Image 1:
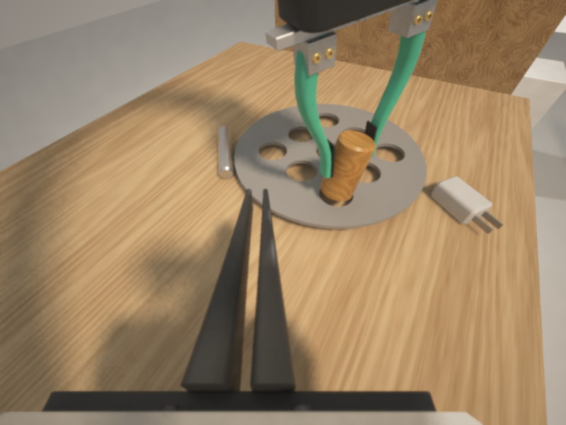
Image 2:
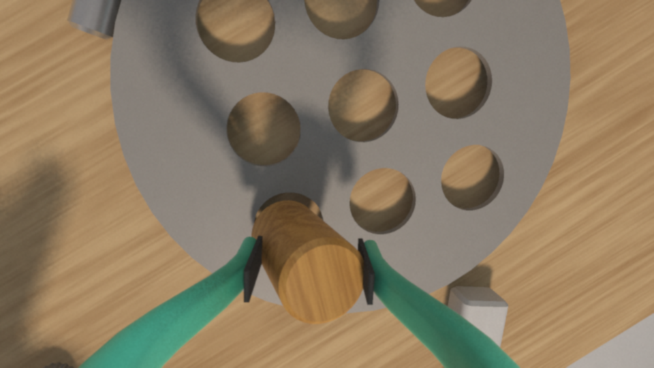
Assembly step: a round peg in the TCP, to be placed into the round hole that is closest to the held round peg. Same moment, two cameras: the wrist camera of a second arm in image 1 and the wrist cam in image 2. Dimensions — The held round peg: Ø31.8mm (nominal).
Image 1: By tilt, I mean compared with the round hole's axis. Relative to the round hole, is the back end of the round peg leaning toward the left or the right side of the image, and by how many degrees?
Toward the right side, 8.3 degrees
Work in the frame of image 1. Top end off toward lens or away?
away
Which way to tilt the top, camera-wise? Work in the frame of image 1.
Toward the camera.
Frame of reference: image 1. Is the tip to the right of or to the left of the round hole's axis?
left
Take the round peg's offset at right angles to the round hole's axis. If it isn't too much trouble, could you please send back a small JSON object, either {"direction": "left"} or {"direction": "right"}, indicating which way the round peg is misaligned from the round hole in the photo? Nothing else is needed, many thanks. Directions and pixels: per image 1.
{"direction": "left"}
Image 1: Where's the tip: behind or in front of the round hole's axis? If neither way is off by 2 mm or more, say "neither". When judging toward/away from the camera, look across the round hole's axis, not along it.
in front
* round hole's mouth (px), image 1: (336, 193)
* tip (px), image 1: (335, 191)
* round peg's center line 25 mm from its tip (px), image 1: (344, 170)
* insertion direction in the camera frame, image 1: [0.02, 0.65, 0.76]
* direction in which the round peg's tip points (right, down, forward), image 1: [-0.16, 0.71, 0.69]
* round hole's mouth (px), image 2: (289, 226)
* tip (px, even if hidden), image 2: (284, 232)
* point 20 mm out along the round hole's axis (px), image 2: (291, 240)
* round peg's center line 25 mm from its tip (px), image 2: (299, 251)
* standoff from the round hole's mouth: 5.9 mm
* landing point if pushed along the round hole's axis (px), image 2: (284, 228)
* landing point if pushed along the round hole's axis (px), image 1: (334, 195)
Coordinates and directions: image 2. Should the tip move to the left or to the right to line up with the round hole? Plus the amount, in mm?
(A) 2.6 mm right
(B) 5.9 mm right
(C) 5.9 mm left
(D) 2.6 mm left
A
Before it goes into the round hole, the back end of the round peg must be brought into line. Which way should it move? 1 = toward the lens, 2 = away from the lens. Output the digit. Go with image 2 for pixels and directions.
1
